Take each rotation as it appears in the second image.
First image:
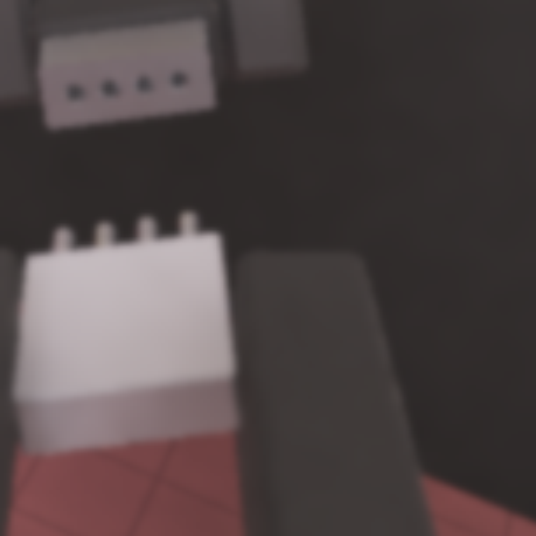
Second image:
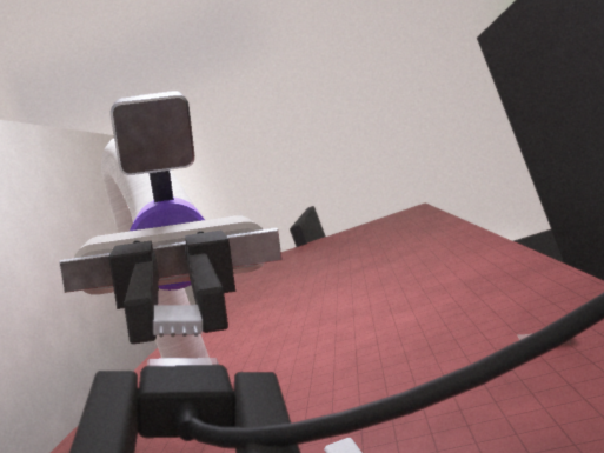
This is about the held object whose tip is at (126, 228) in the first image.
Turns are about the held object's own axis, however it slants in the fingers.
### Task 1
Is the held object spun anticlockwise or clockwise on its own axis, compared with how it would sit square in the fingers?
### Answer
clockwise
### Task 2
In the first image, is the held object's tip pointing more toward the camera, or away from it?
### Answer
away
